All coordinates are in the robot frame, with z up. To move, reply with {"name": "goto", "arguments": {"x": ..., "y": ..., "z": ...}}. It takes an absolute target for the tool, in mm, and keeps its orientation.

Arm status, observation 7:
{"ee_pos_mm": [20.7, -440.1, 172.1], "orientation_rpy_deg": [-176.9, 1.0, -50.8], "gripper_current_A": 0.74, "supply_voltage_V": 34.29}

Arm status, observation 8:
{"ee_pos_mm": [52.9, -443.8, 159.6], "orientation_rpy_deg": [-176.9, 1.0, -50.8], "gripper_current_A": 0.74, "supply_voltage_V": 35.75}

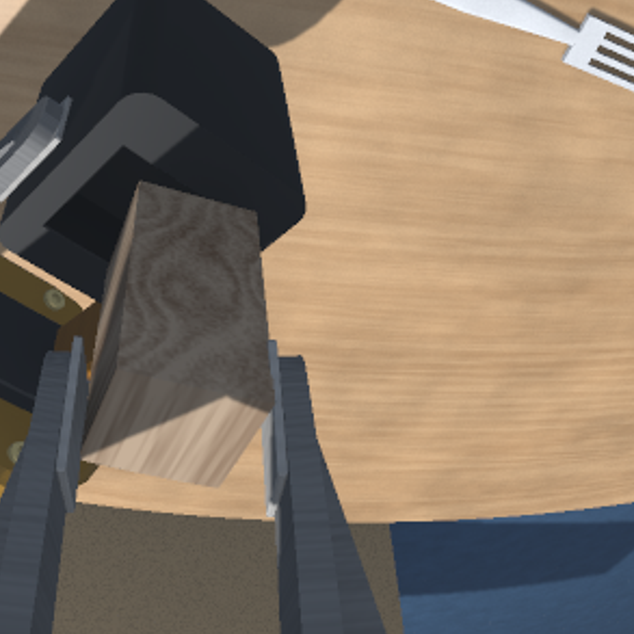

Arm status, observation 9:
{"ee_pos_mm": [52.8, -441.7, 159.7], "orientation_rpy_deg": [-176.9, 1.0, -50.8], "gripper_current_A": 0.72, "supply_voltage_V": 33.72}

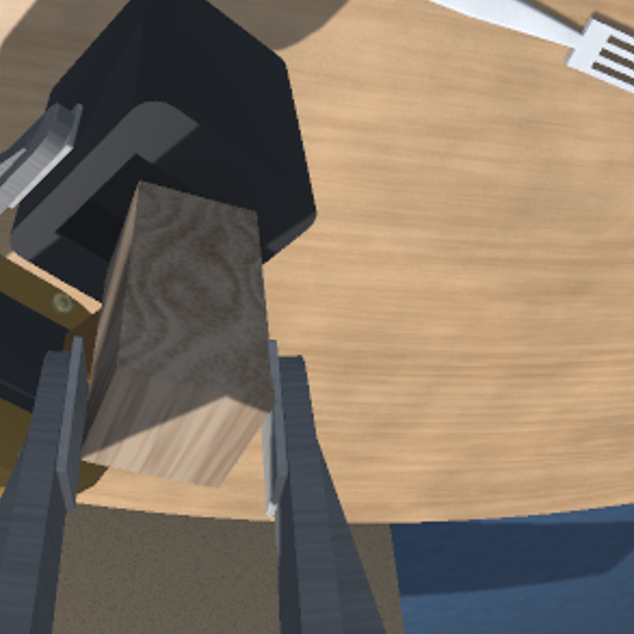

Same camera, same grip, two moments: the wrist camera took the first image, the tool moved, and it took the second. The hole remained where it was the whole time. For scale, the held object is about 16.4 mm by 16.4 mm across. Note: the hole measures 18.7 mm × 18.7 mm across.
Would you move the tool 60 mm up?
{"name": "goto", "arguments": {"x": 52.8, "y": -441.7, "z": 219.7}}

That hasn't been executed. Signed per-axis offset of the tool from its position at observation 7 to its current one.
[32.1, -1.6, -12.4]
